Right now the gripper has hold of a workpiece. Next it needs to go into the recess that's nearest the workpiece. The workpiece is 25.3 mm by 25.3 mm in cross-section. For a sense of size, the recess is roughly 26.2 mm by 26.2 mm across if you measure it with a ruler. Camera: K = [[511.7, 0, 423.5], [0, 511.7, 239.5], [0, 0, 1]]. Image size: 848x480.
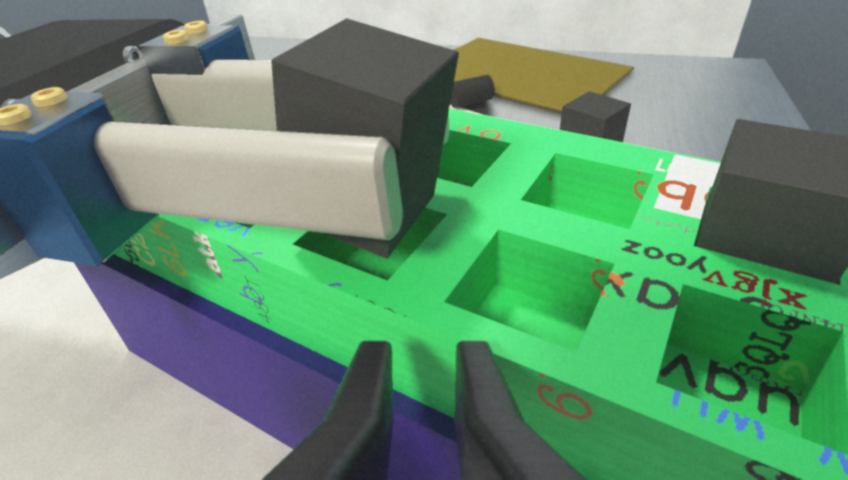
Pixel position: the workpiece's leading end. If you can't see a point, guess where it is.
[362, 207]
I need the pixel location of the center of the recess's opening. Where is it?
[371, 228]
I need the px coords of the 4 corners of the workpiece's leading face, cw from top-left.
[283, 218], [342, 162], [433, 196], [387, 260]
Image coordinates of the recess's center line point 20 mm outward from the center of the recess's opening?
[361, 153]
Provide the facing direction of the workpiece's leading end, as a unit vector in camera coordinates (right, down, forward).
[-0.12, 0.73, 0.67]
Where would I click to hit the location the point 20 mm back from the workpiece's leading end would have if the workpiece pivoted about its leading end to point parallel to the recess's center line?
[350, 127]
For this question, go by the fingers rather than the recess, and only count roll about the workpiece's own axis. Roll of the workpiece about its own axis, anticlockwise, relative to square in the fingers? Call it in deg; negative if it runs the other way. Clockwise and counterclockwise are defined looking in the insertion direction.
-6.9
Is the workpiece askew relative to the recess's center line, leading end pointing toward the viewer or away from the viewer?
away
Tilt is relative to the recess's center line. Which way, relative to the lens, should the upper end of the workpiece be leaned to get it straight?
Away from the lens
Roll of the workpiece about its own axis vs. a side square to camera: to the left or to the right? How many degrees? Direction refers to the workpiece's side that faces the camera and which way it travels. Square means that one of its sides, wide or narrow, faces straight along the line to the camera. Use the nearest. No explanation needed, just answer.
26.5° left
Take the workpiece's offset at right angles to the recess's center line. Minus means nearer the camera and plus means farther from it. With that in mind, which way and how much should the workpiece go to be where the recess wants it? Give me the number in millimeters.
-1.8 mm
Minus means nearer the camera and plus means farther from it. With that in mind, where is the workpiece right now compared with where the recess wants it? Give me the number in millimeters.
+1.8 mm
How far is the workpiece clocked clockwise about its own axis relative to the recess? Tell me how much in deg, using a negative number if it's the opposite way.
-6.8
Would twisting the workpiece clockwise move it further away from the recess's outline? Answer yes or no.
No
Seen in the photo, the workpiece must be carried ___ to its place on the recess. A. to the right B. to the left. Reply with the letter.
A
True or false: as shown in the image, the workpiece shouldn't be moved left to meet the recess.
True
